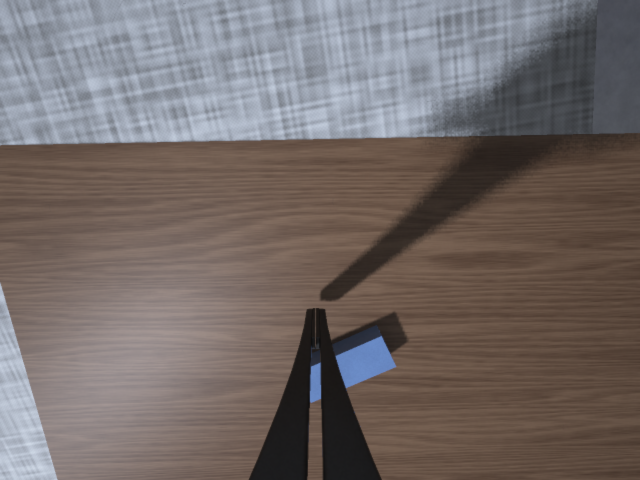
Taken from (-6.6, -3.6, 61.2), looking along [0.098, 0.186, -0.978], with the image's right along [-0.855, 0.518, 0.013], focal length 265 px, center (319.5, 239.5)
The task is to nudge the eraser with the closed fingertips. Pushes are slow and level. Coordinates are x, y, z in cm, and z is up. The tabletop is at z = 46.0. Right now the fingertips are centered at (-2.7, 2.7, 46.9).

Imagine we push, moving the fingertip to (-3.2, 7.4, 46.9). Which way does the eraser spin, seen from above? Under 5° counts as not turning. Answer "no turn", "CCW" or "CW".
CW
